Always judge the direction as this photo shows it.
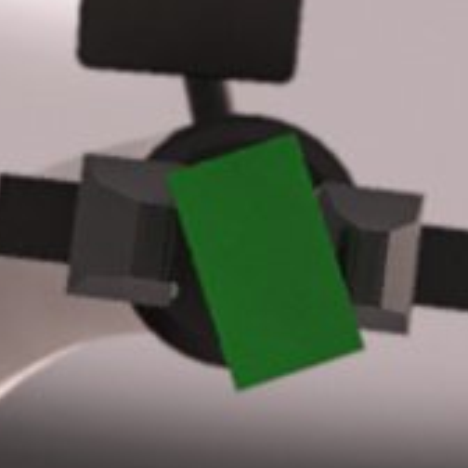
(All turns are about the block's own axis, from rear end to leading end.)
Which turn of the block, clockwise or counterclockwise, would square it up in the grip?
Clockwise
